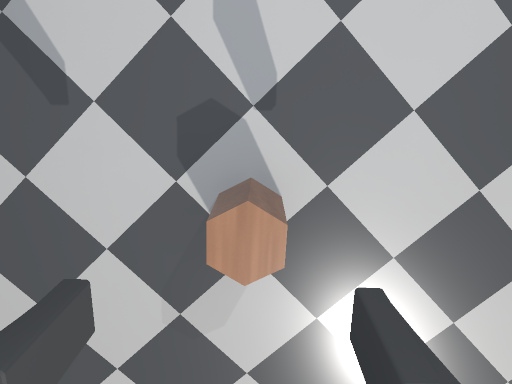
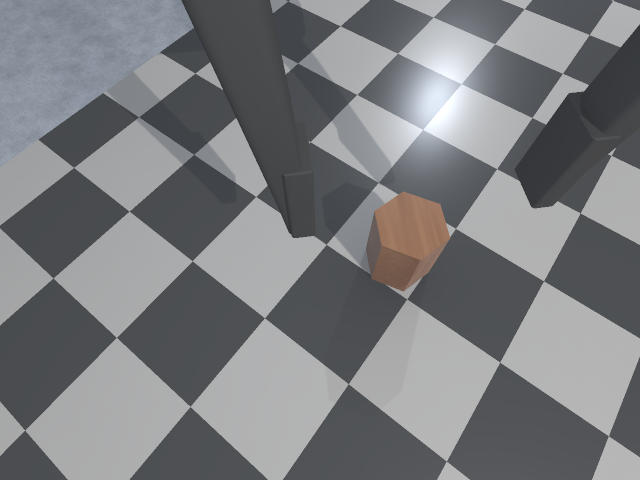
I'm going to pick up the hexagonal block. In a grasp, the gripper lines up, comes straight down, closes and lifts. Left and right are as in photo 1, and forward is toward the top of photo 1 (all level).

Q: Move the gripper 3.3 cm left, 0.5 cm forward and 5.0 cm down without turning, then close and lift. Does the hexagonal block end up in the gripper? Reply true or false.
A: false

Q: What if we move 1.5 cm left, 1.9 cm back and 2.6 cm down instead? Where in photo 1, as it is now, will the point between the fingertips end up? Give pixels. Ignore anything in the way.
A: [191, 312]

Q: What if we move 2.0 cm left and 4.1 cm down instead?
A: [185, 252]

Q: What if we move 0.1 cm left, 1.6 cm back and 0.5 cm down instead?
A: [220, 344]
